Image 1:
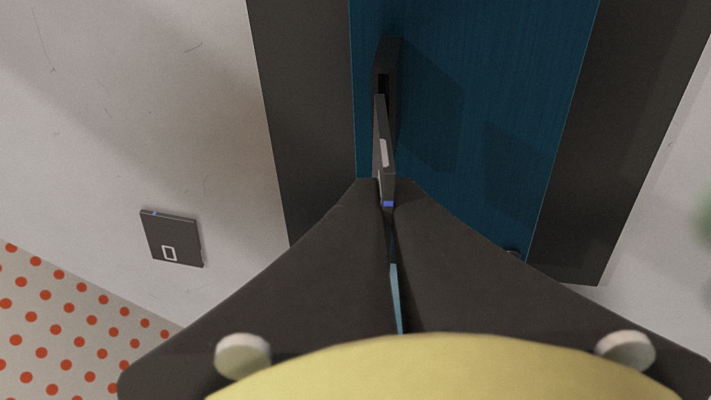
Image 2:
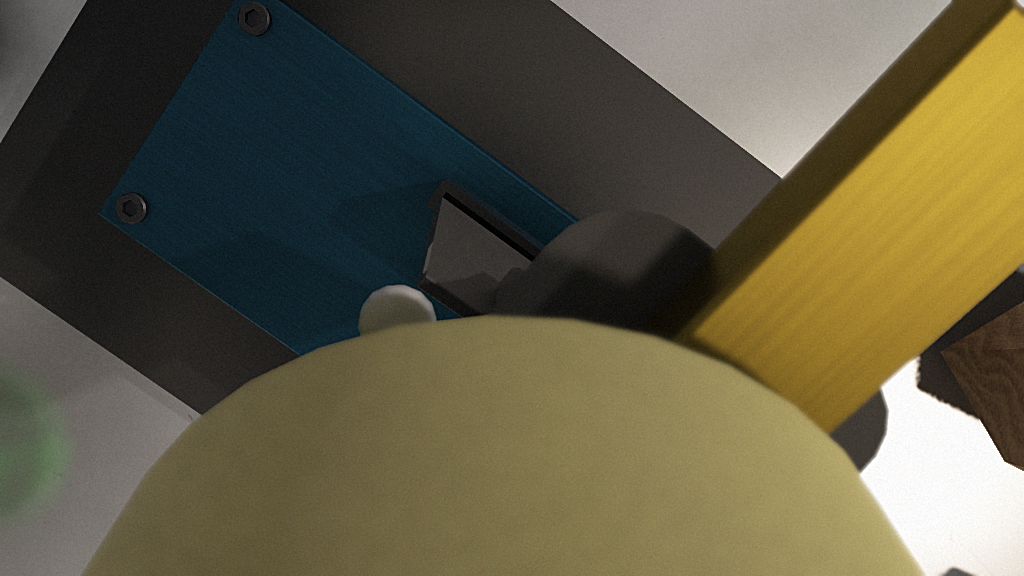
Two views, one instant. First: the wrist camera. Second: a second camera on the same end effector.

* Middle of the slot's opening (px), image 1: (383, 117)
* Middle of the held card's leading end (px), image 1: (377, 141)
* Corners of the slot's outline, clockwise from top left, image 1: (378, 73), (389, 74), (388, 157), (378, 156)
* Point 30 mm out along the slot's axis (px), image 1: (363, 207)
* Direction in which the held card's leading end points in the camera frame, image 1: [-0.01, -0.58, 0.81]
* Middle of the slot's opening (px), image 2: (497, 238)
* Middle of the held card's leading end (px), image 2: (496, 243)
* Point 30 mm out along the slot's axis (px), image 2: (490, 260)
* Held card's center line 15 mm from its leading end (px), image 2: (495, 279)
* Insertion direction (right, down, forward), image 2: [0.02, -0.17, 0.98]
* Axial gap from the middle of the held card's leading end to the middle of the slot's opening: 9.2 mm
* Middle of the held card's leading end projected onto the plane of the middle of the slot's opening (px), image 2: (498, 237)
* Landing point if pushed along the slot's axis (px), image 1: (382, 117)

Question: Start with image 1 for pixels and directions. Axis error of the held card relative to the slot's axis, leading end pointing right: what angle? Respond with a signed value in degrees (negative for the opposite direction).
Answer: -9.3

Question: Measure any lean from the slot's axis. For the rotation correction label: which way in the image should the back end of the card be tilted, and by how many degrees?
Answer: Left, 9.3°

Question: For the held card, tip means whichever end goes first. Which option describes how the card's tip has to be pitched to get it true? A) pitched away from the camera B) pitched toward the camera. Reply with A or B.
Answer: B

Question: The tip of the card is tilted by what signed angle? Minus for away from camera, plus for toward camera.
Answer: -11.9°

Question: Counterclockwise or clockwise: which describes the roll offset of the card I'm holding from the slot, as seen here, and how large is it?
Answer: Clockwise, 1.8°.

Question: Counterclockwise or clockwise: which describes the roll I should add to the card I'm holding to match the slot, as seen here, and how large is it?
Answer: Counterclockwise, 1.8°.

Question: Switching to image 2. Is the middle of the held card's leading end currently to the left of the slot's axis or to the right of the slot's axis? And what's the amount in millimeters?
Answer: Right, 0.2 mm
